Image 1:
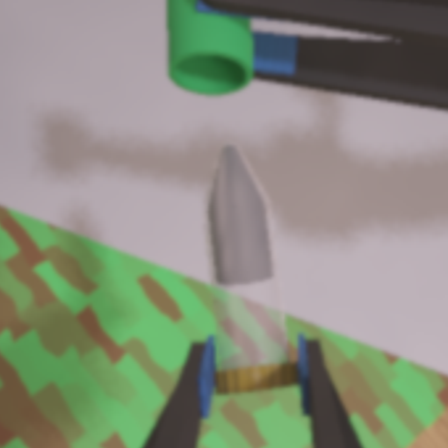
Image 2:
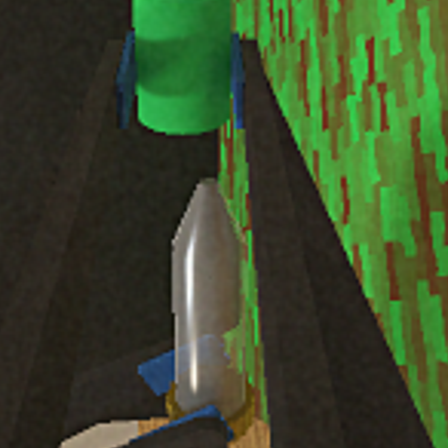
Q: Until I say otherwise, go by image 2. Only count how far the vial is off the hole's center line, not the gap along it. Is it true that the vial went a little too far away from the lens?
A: No

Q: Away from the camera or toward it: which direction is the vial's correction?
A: Away from the camera.

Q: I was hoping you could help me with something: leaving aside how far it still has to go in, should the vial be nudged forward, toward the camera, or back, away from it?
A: back

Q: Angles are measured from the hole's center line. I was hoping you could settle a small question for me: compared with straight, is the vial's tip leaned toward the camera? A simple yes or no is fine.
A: No

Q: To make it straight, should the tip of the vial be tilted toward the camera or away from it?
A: The tip should be tilted 6° toward the camera.

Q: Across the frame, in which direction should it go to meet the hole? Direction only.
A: left

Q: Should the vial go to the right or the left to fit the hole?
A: It should go to the left.
